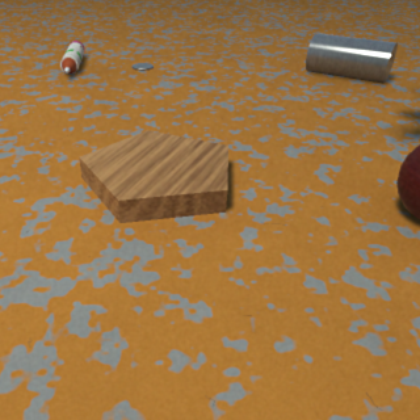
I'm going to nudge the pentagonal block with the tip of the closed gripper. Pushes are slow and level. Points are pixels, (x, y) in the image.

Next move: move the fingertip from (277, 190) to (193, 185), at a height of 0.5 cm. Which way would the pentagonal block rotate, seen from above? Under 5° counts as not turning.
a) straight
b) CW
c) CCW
b
